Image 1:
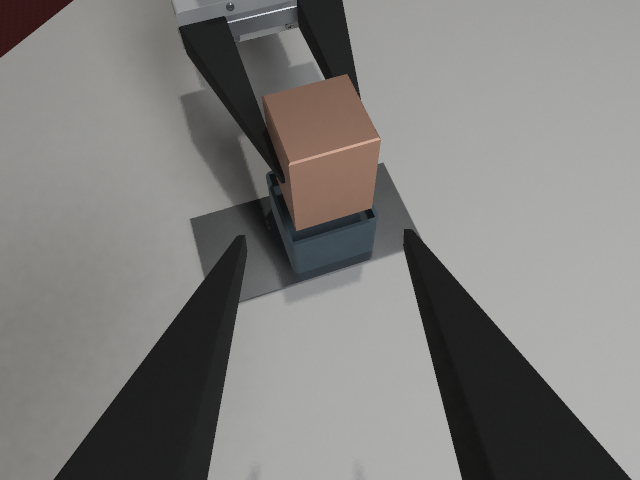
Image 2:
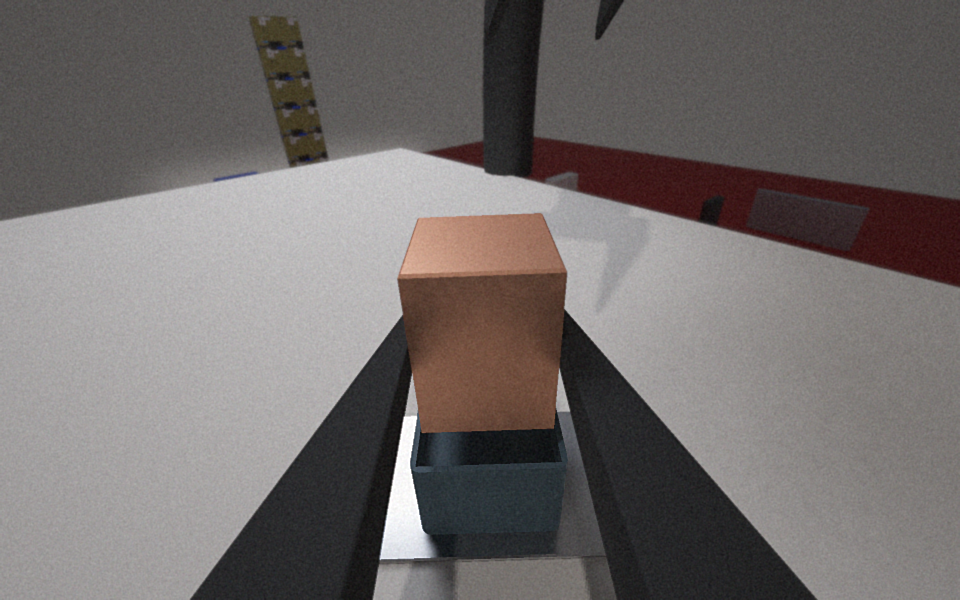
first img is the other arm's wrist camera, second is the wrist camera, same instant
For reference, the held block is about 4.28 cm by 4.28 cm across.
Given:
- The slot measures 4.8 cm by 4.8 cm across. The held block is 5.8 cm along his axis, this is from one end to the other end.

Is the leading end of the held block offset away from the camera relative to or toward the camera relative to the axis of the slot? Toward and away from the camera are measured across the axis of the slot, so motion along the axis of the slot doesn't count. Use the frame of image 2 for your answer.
Away
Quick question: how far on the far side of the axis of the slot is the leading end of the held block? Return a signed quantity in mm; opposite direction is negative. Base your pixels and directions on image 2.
2
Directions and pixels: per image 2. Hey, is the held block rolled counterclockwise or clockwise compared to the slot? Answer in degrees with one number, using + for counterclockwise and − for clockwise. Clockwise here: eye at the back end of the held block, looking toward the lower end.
0
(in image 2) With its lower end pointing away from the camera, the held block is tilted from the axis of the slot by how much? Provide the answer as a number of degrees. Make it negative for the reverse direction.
0
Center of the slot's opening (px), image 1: (320, 195)
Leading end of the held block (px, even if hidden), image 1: (321, 189)
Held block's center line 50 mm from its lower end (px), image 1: (319, 128)
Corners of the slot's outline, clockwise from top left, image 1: (268, 174), (345, 152), (375, 217), (293, 242)
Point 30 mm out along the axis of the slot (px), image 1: (319, 163)
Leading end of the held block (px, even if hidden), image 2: (486, 386)
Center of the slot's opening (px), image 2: (486, 409)
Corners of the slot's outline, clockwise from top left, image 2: (429, 369), (541, 365), (562, 462), (415, 466)
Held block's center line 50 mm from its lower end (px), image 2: (481, 264)
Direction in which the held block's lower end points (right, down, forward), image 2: [0.04, 0.85, 0.52]
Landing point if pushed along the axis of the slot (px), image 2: (486, 404)
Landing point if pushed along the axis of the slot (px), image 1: (321, 198)
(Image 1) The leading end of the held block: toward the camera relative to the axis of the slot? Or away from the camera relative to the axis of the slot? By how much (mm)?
Toward, 2 mm
